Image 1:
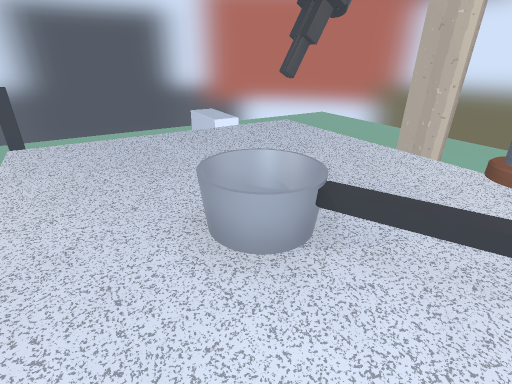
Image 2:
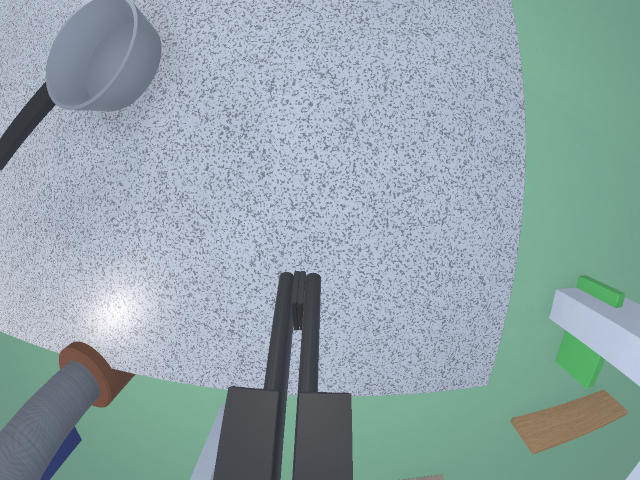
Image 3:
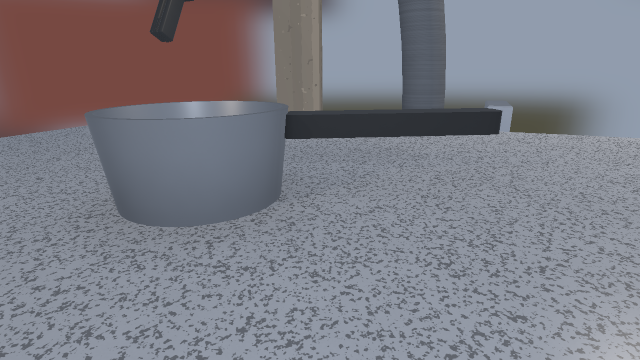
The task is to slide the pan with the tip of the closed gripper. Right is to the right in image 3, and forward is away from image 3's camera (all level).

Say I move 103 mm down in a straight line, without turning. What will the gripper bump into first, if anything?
Nothing
